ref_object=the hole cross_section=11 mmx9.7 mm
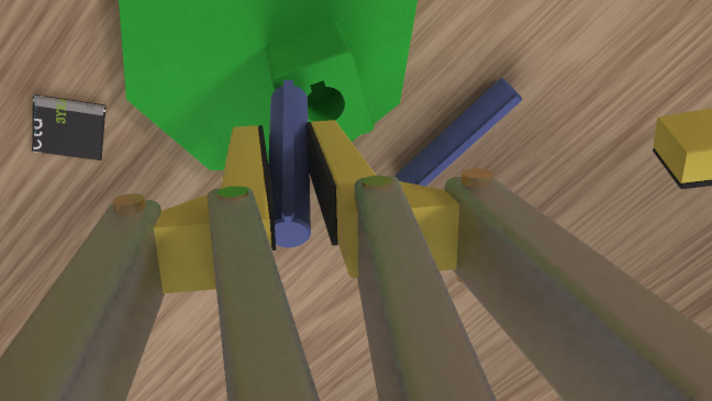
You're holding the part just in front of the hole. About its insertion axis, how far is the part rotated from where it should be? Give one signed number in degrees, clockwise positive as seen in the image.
+17°
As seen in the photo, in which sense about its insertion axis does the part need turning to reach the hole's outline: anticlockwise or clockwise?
anticlockwise
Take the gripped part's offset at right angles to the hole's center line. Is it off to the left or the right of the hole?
left
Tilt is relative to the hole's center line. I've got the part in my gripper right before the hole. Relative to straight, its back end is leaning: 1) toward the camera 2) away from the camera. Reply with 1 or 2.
2
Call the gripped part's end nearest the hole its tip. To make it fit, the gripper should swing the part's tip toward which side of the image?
Left
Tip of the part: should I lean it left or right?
Left.
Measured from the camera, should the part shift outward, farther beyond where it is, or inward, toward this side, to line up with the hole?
Outward
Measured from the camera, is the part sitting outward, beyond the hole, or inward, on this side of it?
Inward
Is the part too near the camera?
Yes
